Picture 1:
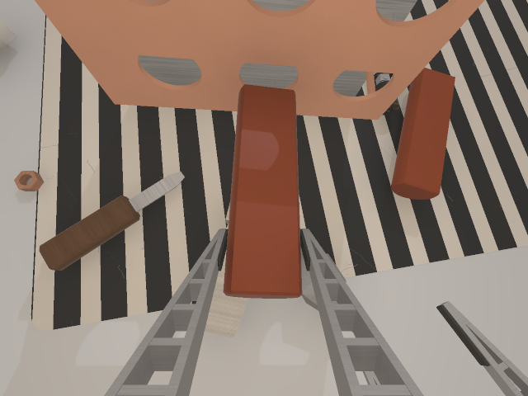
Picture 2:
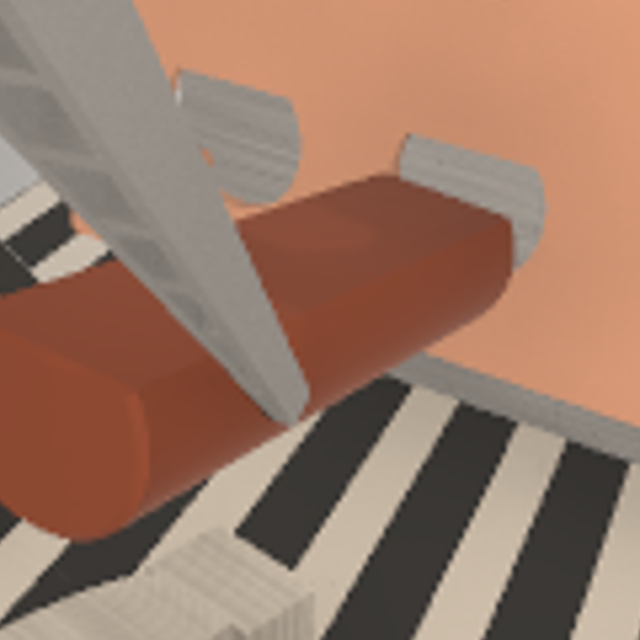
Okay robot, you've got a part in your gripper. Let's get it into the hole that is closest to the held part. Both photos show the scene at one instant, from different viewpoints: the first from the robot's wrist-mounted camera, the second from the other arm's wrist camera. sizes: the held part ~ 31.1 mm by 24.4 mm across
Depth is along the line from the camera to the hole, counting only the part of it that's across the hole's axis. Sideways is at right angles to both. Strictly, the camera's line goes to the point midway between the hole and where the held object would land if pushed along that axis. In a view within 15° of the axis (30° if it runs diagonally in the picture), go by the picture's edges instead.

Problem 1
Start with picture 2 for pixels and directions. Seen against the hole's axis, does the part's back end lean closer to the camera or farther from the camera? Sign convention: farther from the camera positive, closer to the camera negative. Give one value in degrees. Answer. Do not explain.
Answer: -5.6
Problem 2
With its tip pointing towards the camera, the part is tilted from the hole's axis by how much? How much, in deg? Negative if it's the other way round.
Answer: -5.6
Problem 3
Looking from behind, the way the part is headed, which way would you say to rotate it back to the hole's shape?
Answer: Counterclockwise.
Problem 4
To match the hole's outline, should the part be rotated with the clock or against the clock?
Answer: against
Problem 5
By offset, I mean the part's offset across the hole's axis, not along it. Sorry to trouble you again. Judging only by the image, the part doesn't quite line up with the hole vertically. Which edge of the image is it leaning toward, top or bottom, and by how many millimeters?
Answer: Bottom, 3 mm
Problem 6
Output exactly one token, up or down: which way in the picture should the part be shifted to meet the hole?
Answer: up
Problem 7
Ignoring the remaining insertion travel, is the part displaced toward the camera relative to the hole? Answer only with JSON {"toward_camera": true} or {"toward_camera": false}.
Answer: {"toward_camera": false}
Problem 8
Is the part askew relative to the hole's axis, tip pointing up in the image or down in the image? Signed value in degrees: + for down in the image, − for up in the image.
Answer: 6.3
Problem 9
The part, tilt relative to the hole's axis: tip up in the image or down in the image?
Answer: Down
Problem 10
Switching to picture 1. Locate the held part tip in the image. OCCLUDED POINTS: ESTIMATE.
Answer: (267, 98)
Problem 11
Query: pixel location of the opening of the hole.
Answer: (268, 77)
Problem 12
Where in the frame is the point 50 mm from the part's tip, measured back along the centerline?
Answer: (265, 179)
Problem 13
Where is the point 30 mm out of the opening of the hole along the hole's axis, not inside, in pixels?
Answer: (267, 127)
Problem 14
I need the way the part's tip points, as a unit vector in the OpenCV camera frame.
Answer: [0.02, -0.92, 0.40]
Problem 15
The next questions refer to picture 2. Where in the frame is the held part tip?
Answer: (438, 240)
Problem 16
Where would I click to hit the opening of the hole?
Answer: (466, 198)
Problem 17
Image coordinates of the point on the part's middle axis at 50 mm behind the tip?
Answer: (284, 309)
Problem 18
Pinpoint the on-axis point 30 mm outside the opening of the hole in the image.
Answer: (385, 257)
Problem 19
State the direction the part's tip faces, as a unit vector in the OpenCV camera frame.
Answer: [0.46, -0.39, 0.80]
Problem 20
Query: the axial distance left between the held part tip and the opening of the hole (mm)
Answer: 9 mm
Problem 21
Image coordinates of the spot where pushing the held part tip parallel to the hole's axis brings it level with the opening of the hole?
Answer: (461, 223)
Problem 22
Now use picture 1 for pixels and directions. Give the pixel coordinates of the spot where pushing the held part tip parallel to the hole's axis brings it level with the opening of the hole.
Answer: (267, 83)
